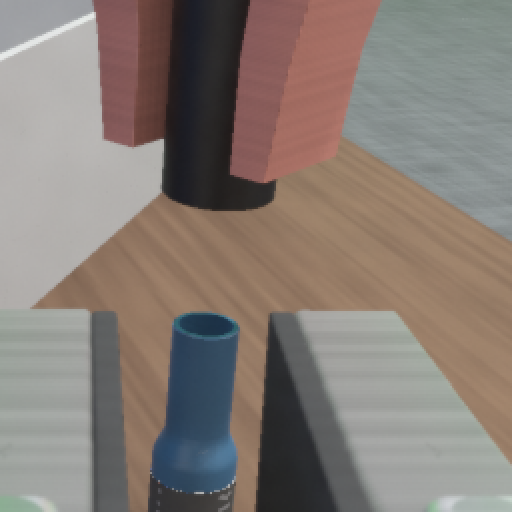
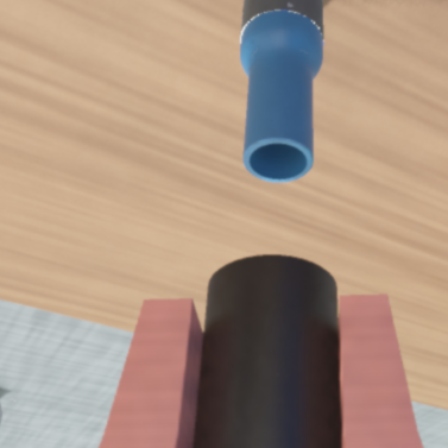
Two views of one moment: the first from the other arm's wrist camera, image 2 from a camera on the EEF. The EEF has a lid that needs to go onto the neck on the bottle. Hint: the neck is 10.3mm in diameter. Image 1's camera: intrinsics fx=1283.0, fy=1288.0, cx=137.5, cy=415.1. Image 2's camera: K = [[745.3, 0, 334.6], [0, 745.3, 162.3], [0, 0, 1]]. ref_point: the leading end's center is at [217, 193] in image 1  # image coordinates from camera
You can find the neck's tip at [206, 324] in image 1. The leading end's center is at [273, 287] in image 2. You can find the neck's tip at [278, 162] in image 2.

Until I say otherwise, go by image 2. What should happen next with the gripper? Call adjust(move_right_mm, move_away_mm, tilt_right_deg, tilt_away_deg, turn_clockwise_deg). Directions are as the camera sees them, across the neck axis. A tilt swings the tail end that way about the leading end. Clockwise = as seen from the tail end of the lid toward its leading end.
adjust(0.1, 0.2, 0, 0, 0)

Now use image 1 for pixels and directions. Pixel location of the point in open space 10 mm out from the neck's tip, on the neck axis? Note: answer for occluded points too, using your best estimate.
[211, 262]

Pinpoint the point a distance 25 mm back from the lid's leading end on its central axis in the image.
[232, 14]

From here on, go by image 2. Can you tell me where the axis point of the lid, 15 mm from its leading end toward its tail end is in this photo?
[269, 402]

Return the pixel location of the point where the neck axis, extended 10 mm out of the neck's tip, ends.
[276, 218]

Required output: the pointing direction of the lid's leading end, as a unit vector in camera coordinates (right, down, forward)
[-0.03, -0.78, 0.63]

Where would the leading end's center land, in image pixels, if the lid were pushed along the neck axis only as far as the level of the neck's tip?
[277, 161]

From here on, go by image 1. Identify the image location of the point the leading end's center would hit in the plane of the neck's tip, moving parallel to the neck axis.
[206, 325]
